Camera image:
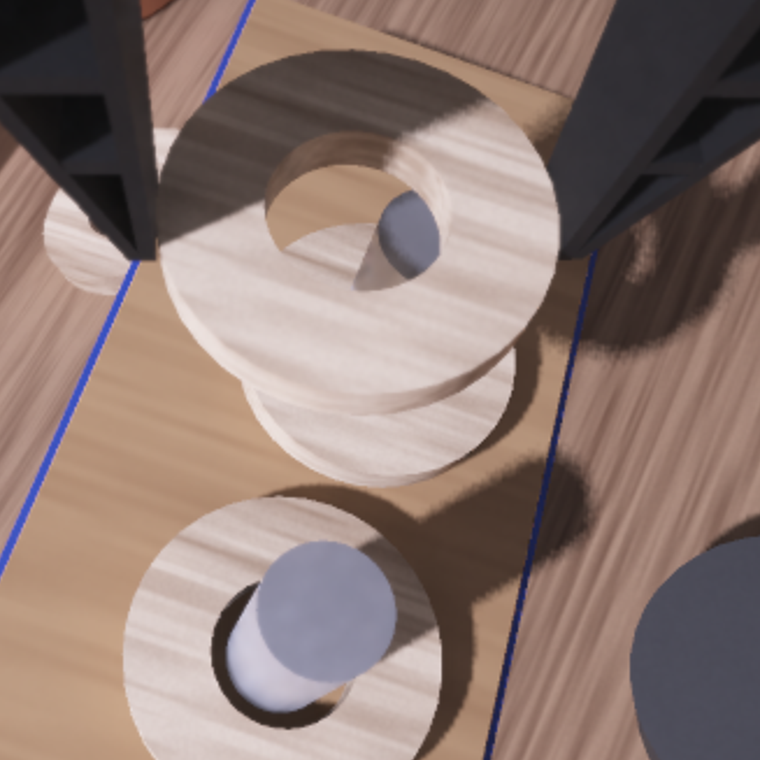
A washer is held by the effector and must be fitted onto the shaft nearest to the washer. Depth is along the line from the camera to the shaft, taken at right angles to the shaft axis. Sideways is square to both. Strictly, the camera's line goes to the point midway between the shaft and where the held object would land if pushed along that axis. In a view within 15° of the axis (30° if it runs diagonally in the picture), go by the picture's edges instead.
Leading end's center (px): [351, 239]
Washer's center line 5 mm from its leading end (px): [357, 215]
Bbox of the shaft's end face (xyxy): [378, 187, 493, 290]
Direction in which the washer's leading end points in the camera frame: [-0.04, 0.36, 0.93]
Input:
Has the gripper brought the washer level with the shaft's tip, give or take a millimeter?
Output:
No
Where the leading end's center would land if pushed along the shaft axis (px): [336, 278]
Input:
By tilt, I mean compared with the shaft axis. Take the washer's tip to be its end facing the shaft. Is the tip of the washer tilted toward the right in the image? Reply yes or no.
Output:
yes
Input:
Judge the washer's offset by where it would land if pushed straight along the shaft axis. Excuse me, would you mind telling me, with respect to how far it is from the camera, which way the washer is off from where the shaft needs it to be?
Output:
Too near the camera
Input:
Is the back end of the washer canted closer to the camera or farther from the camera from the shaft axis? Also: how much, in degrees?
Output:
2° closer
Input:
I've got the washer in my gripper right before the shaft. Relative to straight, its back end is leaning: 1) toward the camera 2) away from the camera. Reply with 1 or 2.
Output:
1
